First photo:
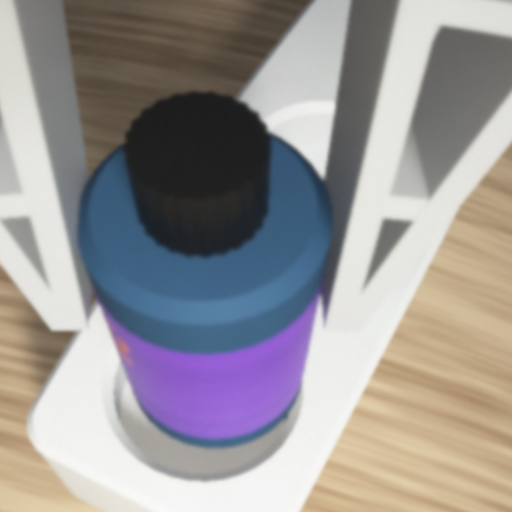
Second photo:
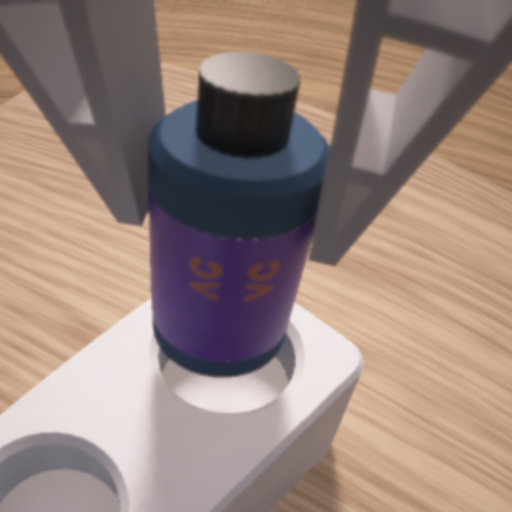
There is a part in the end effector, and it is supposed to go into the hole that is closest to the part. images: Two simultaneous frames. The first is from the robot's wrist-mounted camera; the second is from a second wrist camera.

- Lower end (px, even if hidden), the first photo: (216, 370)
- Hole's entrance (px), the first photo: (202, 384)
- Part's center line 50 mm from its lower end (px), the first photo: (203, 219)
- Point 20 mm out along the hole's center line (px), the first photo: (202, 343)
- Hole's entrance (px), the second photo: (227, 349)
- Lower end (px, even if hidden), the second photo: (218, 328)
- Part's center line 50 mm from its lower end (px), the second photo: (240, 149)
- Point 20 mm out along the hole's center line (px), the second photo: (232, 292)
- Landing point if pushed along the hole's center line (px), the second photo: (217, 347)
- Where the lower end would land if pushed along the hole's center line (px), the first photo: (215, 384)
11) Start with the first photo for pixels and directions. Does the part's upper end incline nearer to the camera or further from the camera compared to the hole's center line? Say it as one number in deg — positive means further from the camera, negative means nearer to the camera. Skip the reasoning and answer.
+1
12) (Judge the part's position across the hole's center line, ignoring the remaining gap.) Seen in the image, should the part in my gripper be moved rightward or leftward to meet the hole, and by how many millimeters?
Leftward, 2.5 mm
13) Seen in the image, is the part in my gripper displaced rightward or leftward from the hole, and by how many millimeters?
Rightward, 2.5 mm
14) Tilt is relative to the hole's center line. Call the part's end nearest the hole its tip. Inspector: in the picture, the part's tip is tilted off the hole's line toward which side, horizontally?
Right
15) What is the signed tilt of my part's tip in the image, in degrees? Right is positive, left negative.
2°
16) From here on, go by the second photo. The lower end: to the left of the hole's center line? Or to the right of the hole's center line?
Left
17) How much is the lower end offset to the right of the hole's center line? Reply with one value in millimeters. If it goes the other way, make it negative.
-2.4
